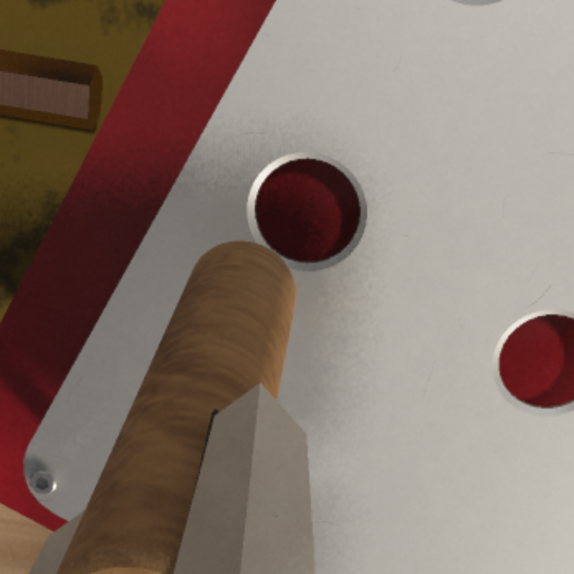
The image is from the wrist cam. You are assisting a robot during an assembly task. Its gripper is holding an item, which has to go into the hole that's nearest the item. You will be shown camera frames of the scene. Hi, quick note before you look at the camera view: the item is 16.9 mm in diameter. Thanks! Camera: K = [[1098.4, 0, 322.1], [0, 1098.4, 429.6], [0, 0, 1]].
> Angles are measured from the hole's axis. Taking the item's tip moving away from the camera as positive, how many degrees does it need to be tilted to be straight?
2°
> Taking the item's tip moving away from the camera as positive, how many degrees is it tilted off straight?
-2°
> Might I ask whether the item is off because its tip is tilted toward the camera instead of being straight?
Yes
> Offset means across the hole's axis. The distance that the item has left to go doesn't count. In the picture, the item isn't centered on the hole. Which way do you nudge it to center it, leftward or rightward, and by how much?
Rightward, 5.8 mm
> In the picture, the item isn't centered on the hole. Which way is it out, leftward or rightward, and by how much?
Leftward, 5.8 mm
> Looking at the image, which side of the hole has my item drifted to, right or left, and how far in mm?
Left, 5.8 mm
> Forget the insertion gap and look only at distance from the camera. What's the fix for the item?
Move it toward the camera.
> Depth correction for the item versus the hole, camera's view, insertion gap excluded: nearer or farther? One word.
nearer
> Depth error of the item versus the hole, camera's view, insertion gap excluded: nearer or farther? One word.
farther
